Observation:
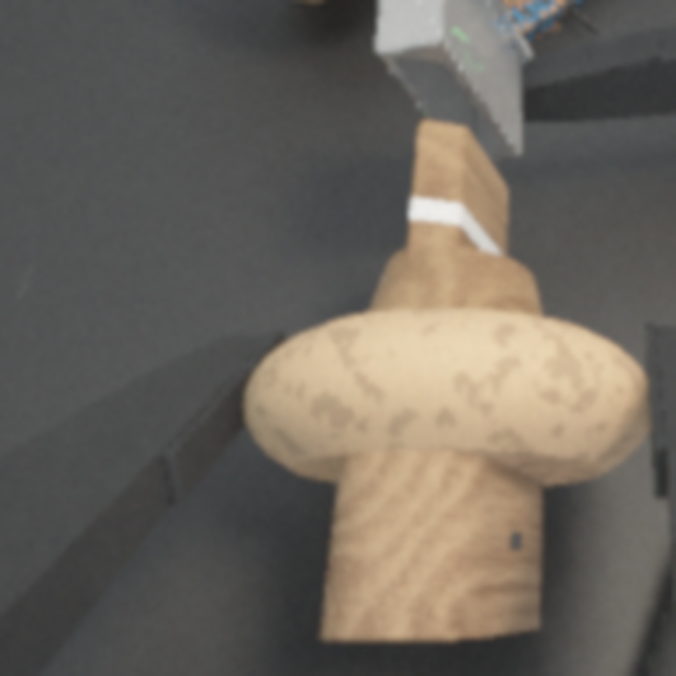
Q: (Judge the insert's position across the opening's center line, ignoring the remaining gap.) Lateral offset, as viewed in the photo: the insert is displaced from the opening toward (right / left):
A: Right

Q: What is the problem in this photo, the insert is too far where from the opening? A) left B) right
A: B

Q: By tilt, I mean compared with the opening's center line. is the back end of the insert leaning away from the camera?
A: yes

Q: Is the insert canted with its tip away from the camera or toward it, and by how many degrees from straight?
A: Tip toward the camera, 4°

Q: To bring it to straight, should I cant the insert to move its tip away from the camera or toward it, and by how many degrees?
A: Tip away from the camera, 4°

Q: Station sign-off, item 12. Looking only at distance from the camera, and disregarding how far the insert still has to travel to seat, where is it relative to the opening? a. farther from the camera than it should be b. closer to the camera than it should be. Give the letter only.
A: a

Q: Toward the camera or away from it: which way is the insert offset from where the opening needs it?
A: Away

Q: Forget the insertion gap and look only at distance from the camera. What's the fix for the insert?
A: Move it toward the camera.

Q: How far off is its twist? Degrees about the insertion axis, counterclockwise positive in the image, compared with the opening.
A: -4

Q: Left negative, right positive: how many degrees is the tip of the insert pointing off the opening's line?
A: 2°
